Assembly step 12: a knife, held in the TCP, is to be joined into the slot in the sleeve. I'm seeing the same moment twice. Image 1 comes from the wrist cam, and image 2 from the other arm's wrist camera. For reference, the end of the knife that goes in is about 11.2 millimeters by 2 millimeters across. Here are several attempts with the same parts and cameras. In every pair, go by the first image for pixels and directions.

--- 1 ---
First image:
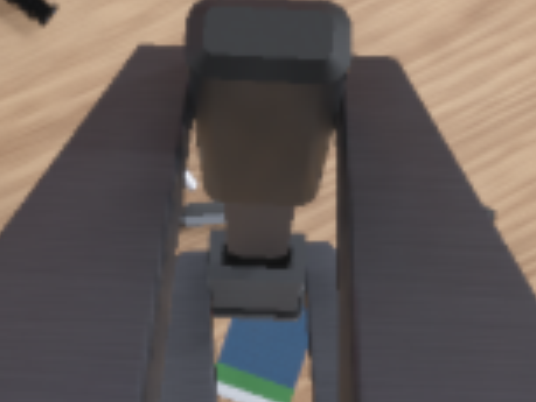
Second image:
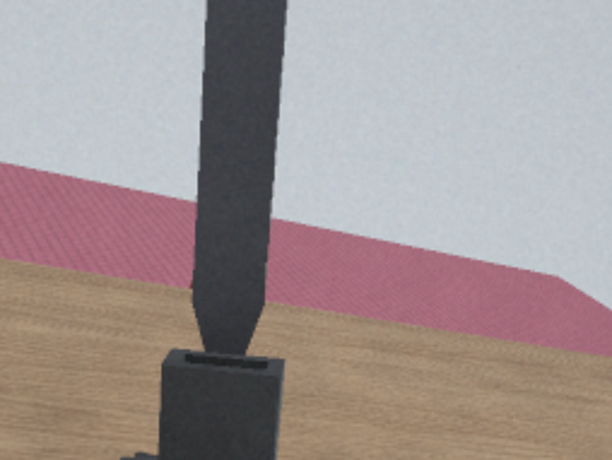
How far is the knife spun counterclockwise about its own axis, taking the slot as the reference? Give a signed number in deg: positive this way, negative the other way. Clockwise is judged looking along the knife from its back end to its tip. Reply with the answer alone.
0

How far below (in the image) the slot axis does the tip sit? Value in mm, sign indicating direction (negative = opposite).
0.0
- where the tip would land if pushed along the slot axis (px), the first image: (257, 255)
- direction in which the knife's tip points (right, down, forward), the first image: [-0.02, 0.31, 0.95]

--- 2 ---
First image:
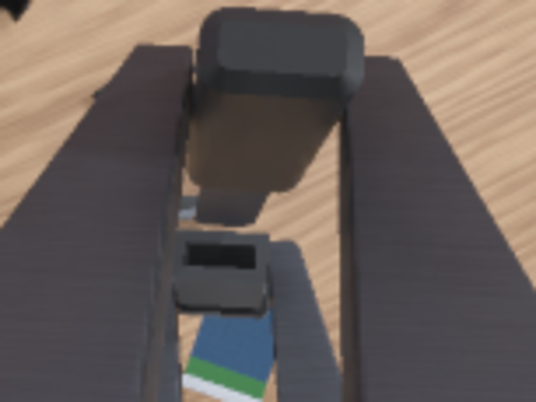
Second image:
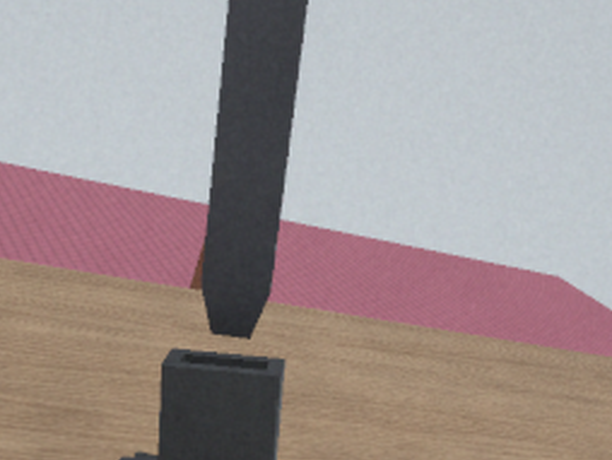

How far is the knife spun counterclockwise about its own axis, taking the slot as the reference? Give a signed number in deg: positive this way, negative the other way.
0

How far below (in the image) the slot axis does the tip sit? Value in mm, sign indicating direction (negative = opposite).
-5.7
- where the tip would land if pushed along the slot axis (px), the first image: (222, 226)
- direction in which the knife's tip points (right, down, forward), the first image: [-0.08, 0.26, 0.96]
